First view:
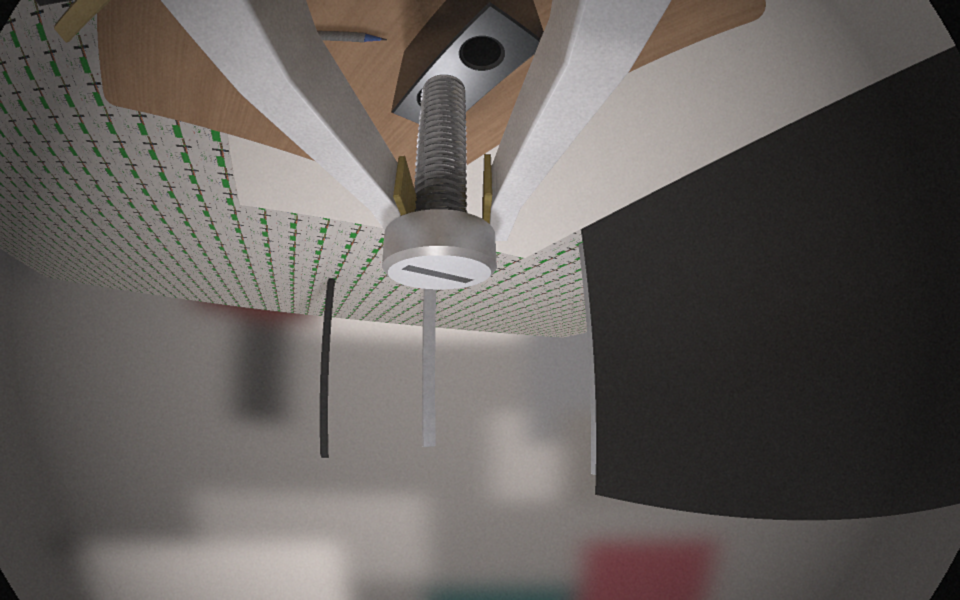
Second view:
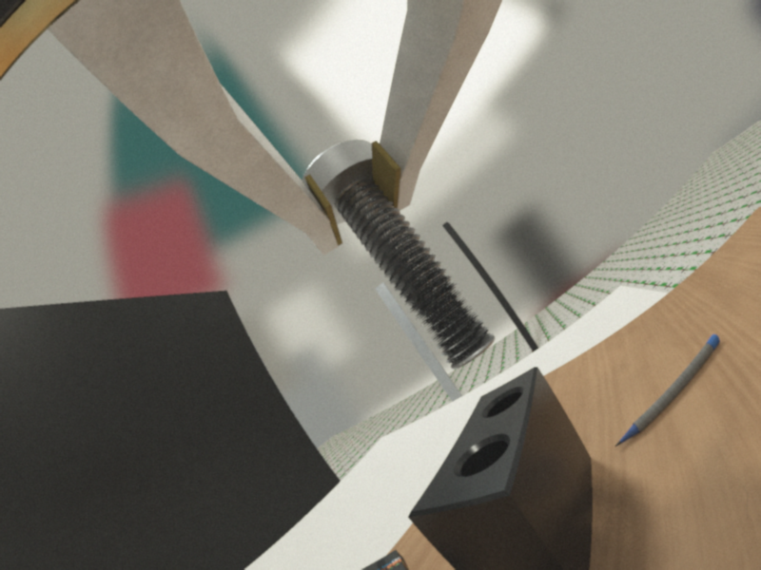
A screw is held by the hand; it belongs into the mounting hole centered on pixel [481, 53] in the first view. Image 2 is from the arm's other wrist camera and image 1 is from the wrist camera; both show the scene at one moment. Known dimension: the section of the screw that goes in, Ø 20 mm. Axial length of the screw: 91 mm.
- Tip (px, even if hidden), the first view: [444, 89]
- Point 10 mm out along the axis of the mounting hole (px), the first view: [482, 64]
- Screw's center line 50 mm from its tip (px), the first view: [441, 173]
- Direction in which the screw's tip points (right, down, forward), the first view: [-0.03, -0.97, 0.25]
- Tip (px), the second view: [474, 354]
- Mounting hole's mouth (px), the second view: [481, 454]
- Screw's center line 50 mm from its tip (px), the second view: [393, 244]
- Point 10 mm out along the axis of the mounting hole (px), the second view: [467, 435]
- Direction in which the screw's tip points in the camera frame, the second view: [0.57, 0.80, -0.21]
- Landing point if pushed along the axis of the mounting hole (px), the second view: [521, 425]
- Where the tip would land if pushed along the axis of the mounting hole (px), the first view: [446, 51]

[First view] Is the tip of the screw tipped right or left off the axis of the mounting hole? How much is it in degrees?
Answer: Left, 1 degree
